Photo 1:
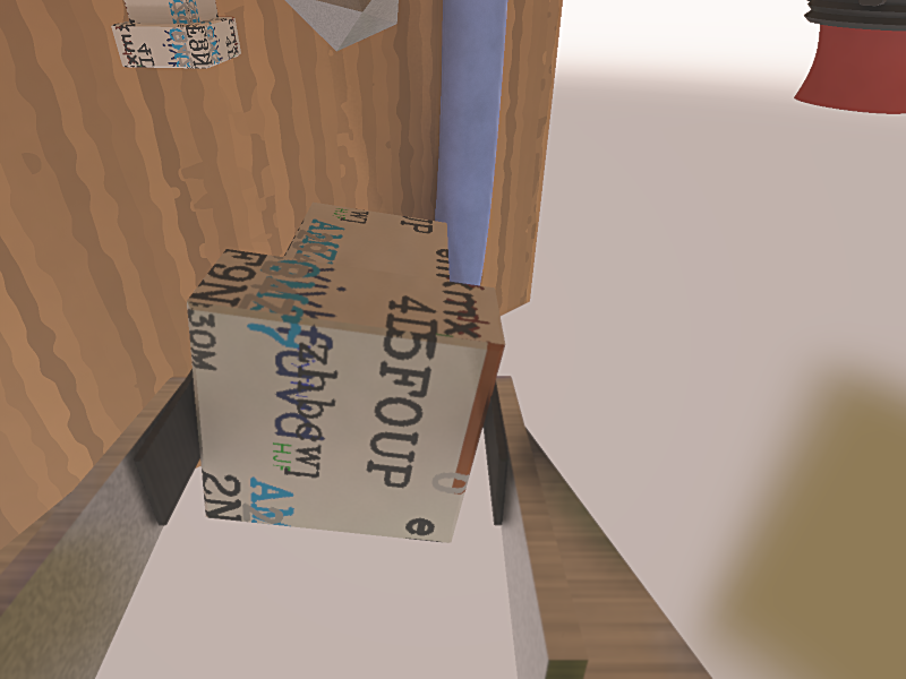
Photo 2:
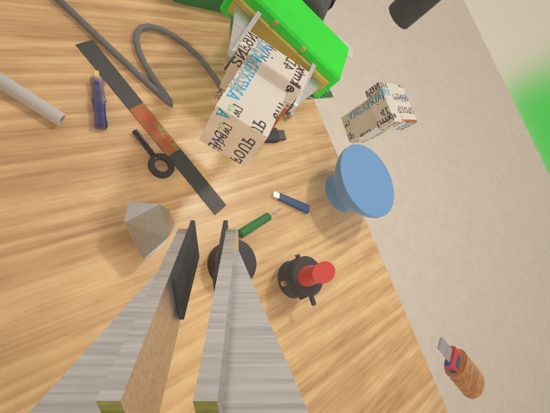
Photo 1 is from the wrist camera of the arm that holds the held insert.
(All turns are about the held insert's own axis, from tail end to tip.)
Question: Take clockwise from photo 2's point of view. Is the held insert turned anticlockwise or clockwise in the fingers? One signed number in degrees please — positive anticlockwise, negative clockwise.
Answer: 9
